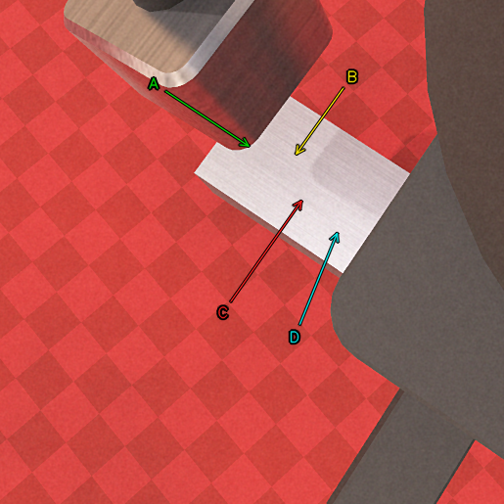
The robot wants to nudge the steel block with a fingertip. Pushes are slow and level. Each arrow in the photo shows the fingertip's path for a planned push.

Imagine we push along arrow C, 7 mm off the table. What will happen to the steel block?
It slides along with almost no turn.
